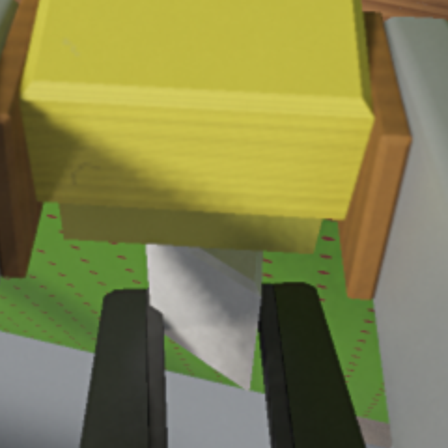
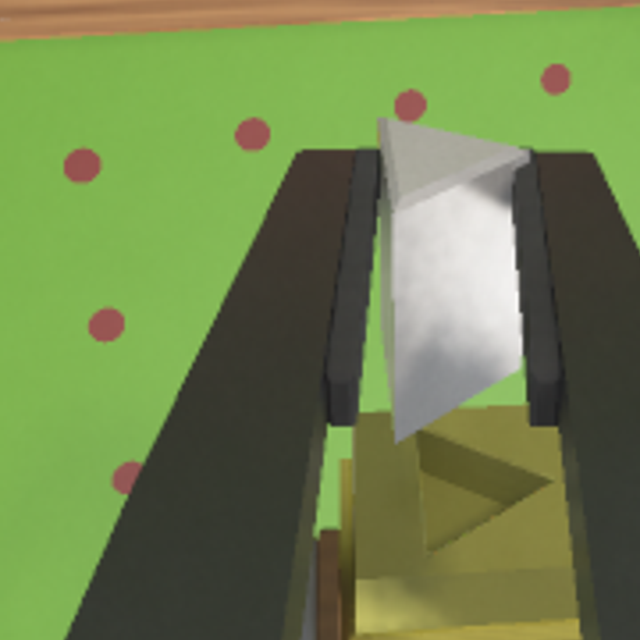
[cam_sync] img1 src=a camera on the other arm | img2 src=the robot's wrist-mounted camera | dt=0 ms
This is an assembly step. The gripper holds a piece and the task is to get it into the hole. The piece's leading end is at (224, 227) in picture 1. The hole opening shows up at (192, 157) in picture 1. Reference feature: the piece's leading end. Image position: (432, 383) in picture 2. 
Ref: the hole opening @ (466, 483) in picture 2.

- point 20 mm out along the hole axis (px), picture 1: (187, 255)
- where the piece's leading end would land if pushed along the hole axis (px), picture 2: (428, 482)
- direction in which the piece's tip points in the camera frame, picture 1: [-0.02, -0.64, -0.76]
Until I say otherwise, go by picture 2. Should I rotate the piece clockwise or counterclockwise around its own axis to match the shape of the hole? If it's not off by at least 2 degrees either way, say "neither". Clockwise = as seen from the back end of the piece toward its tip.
clockwise
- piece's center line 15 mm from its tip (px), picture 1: (220, 290)
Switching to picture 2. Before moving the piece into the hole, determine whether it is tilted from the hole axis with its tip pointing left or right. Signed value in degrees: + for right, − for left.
2
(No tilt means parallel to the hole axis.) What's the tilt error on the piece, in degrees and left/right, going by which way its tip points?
2° right
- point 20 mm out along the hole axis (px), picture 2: (475, 336)
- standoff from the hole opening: 13.9 mm
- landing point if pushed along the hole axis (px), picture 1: (231, 157)
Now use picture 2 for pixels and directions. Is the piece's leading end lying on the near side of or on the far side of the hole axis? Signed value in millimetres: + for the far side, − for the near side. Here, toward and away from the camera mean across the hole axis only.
-0.2
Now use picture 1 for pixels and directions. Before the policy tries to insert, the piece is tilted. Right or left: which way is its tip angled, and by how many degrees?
Left, 2 degrees
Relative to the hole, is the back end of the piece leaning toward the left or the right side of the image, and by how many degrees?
Toward the right side, 2 degrees
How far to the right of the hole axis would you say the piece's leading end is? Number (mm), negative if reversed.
4.1
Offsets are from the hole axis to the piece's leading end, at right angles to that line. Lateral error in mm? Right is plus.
4.1 mm
